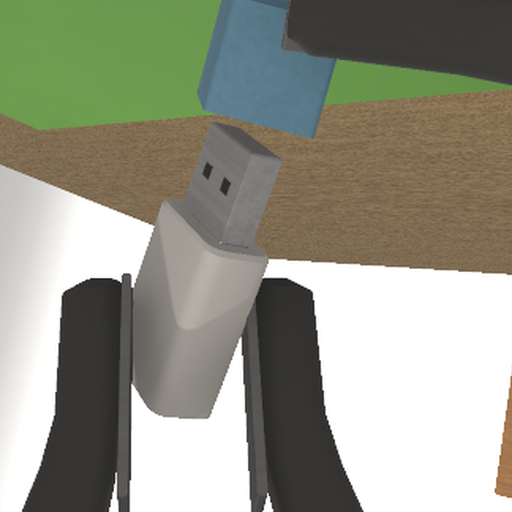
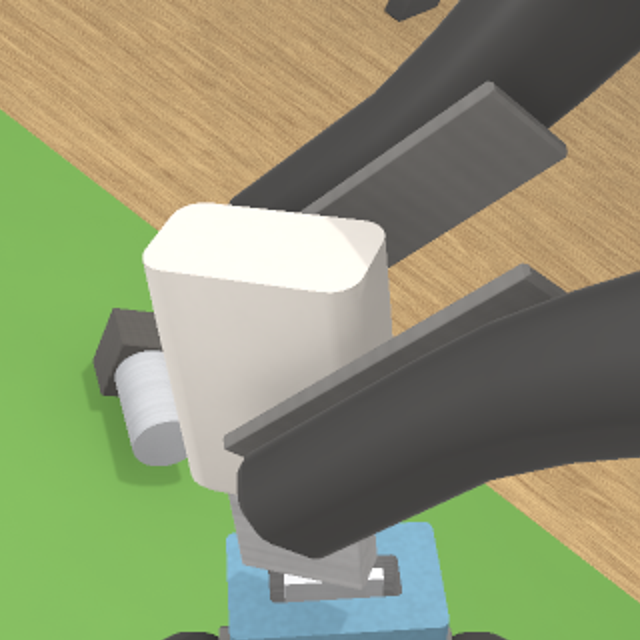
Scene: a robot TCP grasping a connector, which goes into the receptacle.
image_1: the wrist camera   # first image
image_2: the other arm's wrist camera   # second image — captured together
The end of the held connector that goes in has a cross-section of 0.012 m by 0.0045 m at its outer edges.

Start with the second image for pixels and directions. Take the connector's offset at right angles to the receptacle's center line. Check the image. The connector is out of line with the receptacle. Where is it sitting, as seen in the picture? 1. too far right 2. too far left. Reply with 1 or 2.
2

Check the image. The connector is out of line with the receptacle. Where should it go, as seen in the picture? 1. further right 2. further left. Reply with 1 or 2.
1

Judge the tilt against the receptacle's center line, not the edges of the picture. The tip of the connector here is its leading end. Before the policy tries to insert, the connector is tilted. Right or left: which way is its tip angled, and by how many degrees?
Right, 5 degrees

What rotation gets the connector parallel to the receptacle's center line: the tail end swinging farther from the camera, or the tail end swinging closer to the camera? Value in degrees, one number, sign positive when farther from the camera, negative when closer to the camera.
-3

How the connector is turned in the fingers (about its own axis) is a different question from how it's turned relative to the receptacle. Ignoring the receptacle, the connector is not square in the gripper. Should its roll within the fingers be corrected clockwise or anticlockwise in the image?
Anticlockwise

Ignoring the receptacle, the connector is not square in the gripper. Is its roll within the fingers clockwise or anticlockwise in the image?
Clockwise

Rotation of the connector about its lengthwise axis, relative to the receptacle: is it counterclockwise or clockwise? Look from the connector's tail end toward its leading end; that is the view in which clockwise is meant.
Clockwise

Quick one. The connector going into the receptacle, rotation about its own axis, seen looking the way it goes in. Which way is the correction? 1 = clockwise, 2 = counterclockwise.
2

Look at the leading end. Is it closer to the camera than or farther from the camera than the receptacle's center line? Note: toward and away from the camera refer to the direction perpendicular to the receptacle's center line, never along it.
Closer

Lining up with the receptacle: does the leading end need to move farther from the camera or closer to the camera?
Farther

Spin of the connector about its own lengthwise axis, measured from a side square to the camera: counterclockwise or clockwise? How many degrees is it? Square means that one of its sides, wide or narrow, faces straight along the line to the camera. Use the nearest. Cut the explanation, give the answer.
Clockwise, 27°
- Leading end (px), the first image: x=246, y=139
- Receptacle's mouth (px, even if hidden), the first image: x=251, y=113
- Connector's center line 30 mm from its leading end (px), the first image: x=171, y=349
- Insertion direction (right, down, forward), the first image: [0.25, -0.96, -0.15]
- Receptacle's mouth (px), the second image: x=334, y=578
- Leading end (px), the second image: x=309, y=561
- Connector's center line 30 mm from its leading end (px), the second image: x=270, y=298
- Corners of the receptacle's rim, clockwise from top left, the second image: x=267, y=561, x=396, y=554, x=403, y=595, x=270, y=603
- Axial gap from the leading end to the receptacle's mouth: 4 mm
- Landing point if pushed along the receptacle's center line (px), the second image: x=309, y=584
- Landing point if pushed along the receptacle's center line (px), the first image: x=253, y=112

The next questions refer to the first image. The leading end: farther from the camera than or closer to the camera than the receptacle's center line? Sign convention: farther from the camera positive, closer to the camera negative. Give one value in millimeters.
2

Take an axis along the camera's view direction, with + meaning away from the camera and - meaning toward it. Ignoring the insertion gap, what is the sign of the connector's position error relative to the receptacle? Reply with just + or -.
+
